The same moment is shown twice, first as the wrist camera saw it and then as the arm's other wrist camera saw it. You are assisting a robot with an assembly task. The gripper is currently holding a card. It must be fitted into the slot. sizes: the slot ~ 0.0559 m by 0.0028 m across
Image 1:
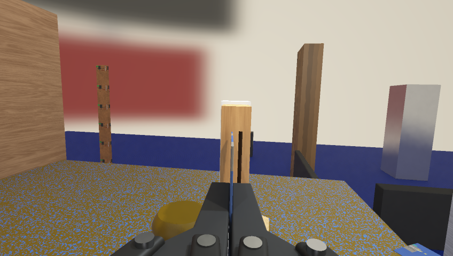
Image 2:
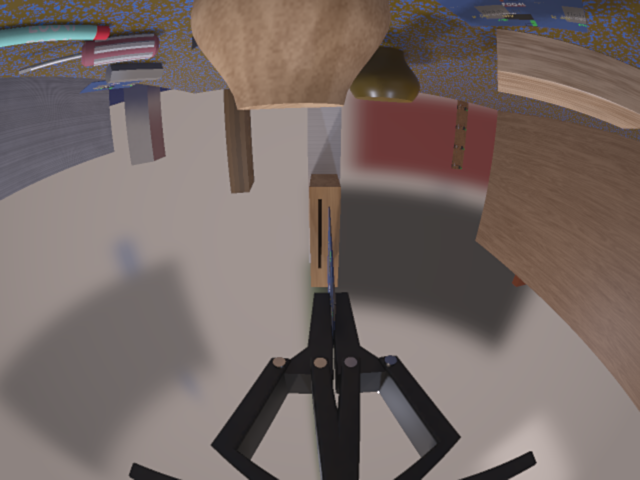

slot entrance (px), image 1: (239, 168)
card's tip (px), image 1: (230, 169)
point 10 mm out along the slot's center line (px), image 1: (239, 173)
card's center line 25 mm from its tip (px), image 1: (230, 178)
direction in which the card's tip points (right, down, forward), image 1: [0.02, -0.03, 1.00]
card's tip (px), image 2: (328, 241)
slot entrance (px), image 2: (319, 236)
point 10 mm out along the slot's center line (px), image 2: (319, 242)
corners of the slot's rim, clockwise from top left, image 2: (317, 199), (321, 199), (321, 268), (318, 268)
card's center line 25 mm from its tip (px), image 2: (329, 262)
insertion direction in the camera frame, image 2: [0.00, -0.45, 0.89]
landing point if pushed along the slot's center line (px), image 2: (328, 237)
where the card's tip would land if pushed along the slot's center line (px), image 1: (231, 167)

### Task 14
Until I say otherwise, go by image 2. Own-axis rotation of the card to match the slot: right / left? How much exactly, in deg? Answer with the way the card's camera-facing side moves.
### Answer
0°

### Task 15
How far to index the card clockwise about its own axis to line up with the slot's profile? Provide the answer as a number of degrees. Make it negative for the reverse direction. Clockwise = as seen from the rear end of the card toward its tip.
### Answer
0

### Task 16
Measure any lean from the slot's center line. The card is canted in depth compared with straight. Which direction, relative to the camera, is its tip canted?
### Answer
Toward the camera

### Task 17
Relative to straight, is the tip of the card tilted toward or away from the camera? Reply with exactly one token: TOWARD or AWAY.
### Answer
TOWARD

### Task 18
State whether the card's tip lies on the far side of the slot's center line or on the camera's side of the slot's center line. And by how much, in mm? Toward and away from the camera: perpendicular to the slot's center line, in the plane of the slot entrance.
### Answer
1 mm to the far side

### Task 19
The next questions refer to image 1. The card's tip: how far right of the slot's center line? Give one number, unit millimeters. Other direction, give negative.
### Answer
-6
